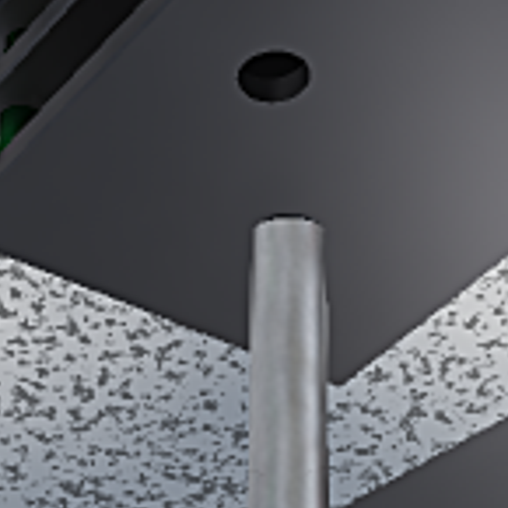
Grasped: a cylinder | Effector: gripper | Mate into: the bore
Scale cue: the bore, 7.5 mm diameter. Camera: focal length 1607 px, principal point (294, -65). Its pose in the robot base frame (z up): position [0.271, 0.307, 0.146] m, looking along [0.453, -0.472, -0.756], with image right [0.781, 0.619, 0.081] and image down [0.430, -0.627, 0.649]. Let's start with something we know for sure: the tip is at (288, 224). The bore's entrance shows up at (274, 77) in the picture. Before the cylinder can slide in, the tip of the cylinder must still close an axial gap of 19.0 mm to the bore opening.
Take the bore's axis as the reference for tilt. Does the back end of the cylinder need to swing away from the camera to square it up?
No

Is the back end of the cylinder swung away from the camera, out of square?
Yes

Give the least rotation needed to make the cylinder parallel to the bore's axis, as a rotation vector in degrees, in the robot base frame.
[-14, -5, 0]

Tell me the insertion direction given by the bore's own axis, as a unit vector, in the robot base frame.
[0.00, 0.00, -1.00]

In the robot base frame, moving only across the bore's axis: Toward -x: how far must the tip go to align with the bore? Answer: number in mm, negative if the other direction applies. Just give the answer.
0

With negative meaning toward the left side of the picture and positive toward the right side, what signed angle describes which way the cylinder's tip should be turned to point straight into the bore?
-5°

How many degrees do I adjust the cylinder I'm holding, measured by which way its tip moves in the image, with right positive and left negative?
-5°
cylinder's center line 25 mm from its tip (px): (288, 499)
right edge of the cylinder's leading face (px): (314, 223)
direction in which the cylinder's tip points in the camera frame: [0.00, -0.82, 0.58]
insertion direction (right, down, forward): [-0.08, -0.65, 0.76]
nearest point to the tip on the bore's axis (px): (288, 224)
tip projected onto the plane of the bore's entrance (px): (274, 77)
